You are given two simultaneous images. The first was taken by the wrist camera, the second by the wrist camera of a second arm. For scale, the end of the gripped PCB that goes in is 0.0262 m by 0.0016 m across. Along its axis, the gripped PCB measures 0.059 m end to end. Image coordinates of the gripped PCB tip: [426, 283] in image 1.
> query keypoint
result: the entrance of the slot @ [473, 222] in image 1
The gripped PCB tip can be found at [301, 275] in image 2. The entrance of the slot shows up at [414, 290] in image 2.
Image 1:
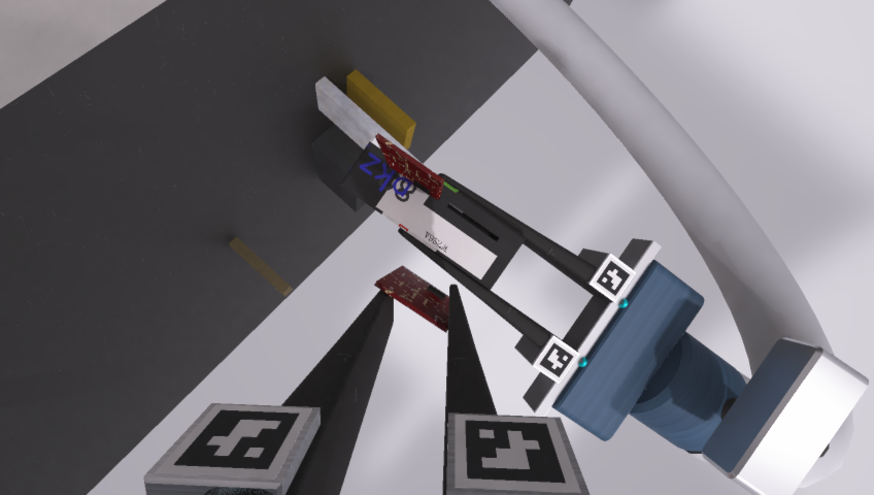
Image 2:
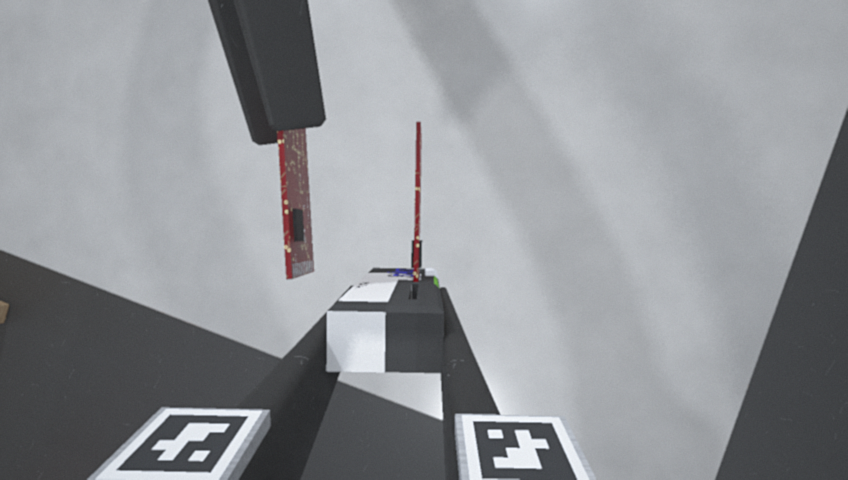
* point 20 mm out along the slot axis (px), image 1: [478, 219]
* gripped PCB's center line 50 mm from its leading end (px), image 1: [414, 302]
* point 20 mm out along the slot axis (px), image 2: [415, 222]
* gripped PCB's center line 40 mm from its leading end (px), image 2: [293, 139]
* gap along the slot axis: 4 mm
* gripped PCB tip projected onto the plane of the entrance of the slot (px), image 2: [301, 287]
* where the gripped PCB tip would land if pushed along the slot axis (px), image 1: [426, 282]

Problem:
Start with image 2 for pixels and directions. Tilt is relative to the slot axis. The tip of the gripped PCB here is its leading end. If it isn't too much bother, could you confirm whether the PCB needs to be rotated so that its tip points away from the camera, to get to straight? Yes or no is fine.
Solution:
Yes

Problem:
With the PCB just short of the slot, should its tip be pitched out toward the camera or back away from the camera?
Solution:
Back away from the camera

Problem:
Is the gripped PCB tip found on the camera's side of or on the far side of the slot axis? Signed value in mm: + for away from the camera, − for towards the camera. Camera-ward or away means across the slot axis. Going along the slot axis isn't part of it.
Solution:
7

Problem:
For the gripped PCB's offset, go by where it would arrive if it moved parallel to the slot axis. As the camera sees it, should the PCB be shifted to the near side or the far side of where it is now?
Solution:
the near side

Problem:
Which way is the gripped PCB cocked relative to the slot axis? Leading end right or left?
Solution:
right

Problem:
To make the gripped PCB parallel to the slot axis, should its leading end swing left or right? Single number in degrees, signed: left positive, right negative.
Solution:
3.9

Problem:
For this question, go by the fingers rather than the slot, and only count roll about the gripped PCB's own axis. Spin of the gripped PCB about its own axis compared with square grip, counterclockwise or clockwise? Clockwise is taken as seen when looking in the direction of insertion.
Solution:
clockwise

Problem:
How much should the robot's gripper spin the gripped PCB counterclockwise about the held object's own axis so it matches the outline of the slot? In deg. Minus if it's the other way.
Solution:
-1.7

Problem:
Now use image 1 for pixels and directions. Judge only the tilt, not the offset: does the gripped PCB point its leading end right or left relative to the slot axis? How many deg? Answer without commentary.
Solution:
right, 4.6°
